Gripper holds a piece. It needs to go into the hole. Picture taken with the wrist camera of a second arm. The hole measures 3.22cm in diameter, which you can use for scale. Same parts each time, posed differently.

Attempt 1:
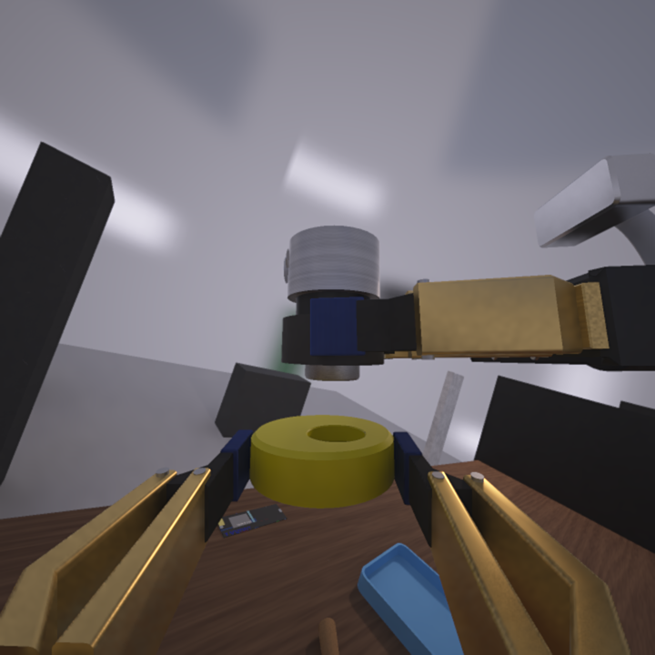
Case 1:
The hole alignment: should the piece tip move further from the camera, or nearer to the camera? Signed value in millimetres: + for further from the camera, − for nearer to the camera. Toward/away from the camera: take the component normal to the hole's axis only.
-0.1
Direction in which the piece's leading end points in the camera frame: [-0.02, 1.00, -0.10]

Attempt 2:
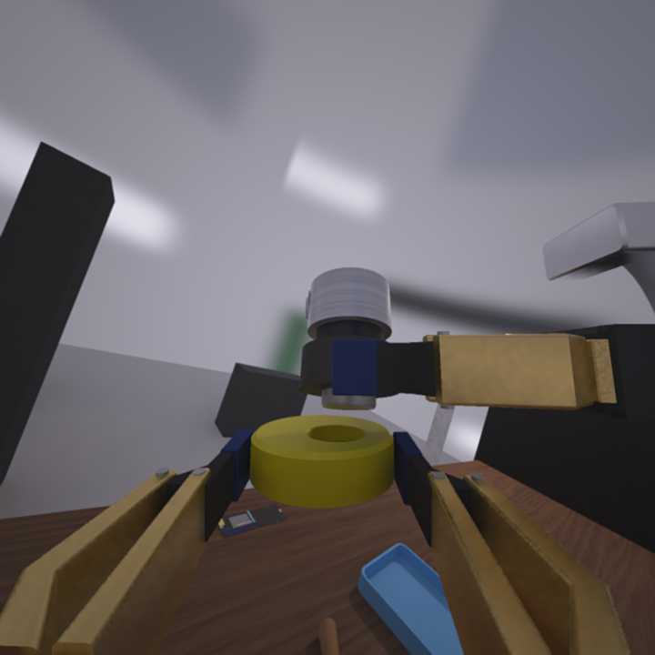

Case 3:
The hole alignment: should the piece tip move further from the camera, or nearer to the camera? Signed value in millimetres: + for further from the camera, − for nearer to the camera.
-2.7
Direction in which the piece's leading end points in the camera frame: [-0.04, 0.92, -0.40]

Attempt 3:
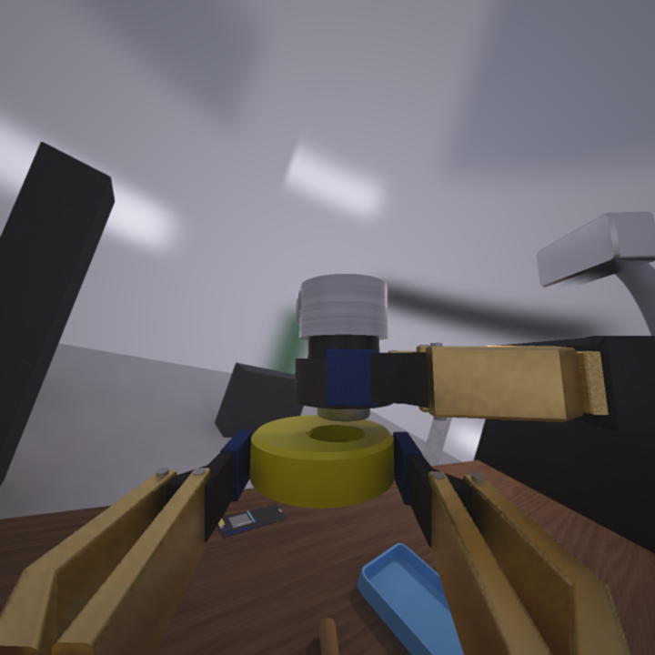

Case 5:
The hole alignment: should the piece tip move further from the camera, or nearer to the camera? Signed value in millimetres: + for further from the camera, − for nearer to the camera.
-8.1
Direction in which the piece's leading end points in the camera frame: [-0.01, 0.99, -0.13]

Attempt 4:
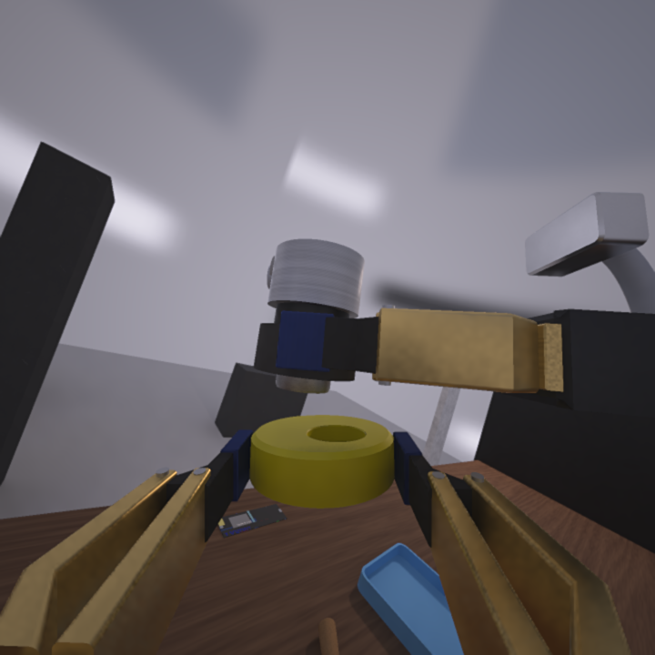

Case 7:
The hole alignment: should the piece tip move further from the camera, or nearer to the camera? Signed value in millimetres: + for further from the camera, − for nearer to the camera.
-2.6
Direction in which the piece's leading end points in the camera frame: [-0.13, 0.99, -0.10]

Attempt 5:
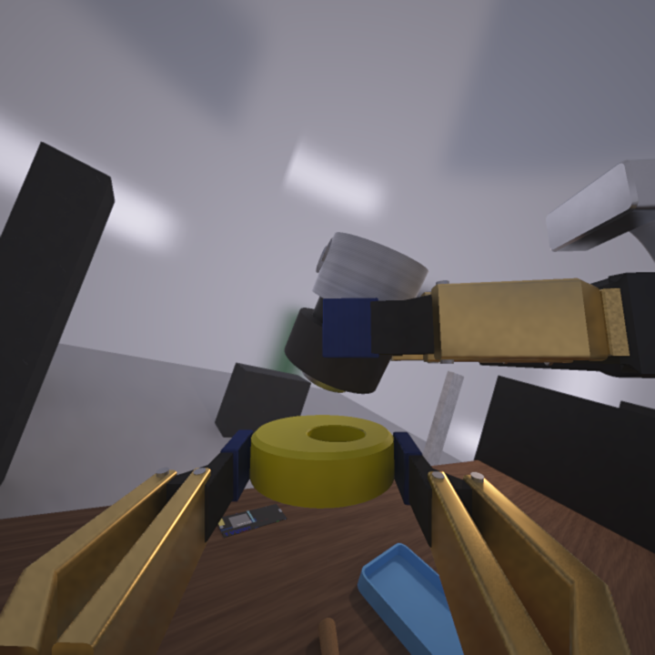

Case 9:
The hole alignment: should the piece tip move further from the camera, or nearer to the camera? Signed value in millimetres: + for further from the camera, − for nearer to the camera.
-6.2
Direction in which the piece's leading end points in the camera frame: [-0.38, 0.90, 0.19]

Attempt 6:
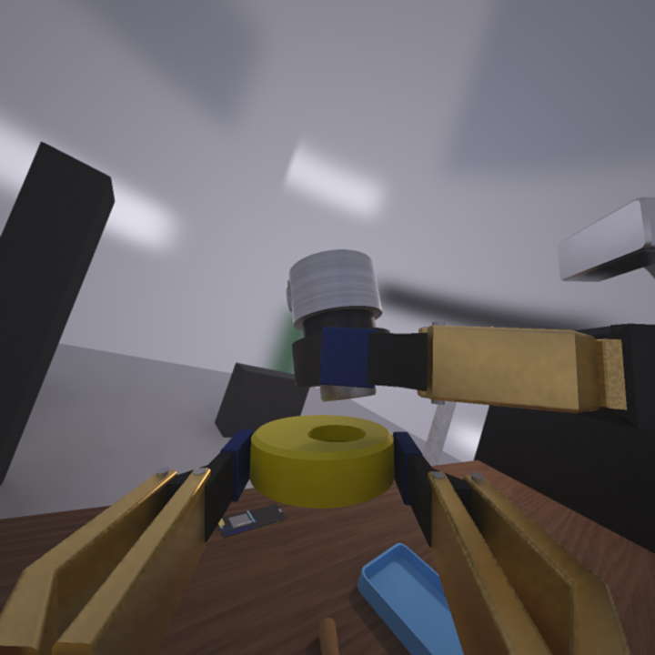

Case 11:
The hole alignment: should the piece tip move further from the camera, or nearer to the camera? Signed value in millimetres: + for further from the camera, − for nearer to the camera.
+0.3
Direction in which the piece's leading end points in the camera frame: [0.13, 0.96, -0.25]

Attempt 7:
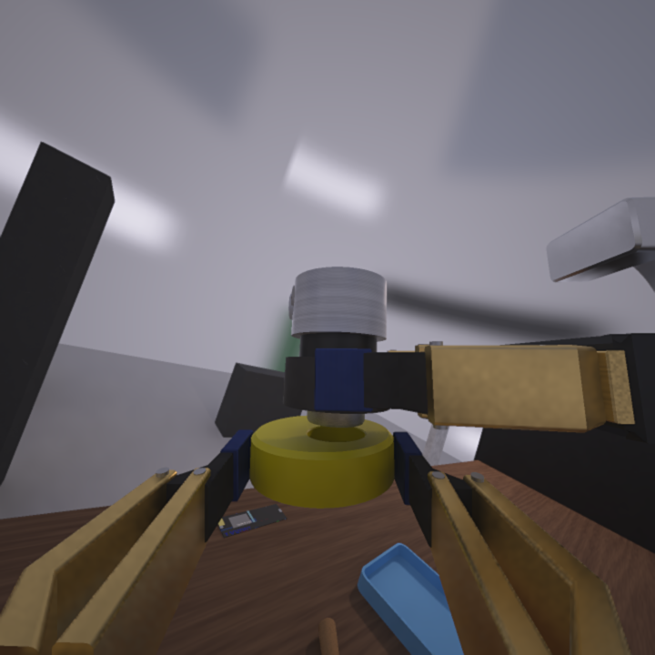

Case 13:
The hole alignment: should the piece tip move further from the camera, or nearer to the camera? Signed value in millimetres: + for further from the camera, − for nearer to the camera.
+3.9
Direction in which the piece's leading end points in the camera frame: [-0.04, 0.99, -0.16]

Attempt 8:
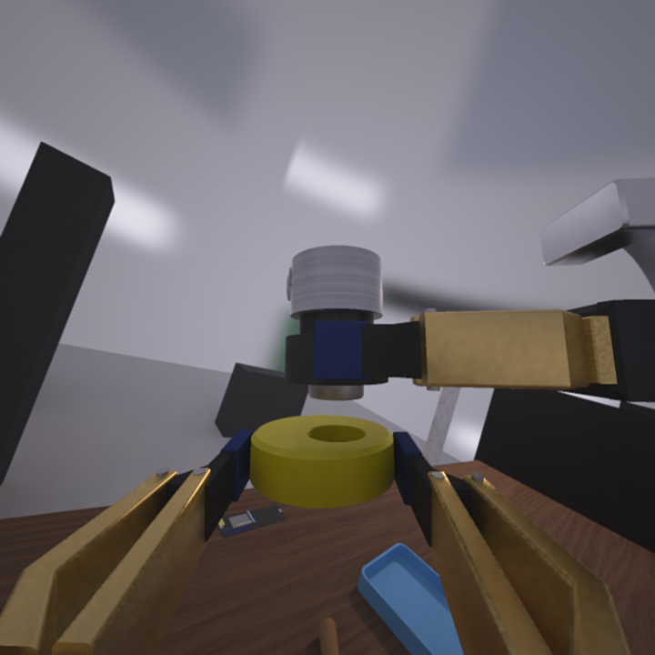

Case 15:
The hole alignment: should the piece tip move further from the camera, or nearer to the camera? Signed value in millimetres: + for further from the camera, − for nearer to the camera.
0.0
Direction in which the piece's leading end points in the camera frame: [-0.01, 0.99, -0.13]
